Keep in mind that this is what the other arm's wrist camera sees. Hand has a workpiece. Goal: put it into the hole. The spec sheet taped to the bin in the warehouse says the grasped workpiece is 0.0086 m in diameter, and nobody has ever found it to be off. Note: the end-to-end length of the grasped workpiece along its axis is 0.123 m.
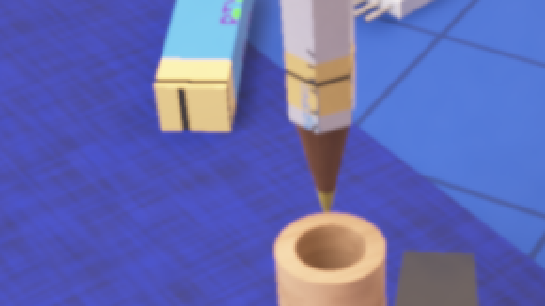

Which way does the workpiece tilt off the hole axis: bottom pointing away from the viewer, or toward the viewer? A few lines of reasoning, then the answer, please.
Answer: If it were straight, the workpiece would be seen about 52° from end-on
It's seen about 46° from end-on
Its top leans 52 - 46 = 6° toward the viewer, so its bottom points away from the viewer
Answer: Away
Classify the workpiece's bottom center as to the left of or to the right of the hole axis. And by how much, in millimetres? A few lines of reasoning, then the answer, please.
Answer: Bottom at [326, 210], hole at [330, 247]
Gap along the axis ≈ 6.7 mm
Pushed straight in, it lands at [328, 250]
Its miss has a component of 2.0 px to the left
Scale that way ≈ 7.45 px/mm
Offset = 2.0 / 7.45 = 0.3 mm
Answer: 0.3 mm left
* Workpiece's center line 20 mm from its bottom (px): [321, 87]
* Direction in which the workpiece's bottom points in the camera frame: [-0.03, 0.61, 0.80]
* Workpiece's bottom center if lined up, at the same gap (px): [328, 207]
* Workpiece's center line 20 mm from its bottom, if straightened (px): [321, 77]
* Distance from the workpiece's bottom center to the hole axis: 0.7 mm
